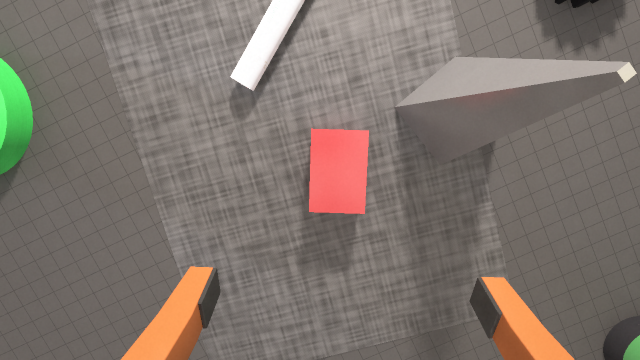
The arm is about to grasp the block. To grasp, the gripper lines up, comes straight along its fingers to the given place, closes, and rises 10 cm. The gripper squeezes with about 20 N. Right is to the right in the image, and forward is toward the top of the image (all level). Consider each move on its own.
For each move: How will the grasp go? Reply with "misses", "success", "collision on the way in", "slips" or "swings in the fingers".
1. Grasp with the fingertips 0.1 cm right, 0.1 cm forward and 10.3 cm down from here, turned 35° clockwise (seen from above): slips
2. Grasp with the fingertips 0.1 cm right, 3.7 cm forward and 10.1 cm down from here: success
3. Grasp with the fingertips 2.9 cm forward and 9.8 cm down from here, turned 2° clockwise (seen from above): success
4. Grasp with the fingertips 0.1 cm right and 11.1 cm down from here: collision on the way in
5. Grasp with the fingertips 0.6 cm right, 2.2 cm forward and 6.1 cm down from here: misses
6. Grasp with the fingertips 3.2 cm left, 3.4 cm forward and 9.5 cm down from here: collision on the way in
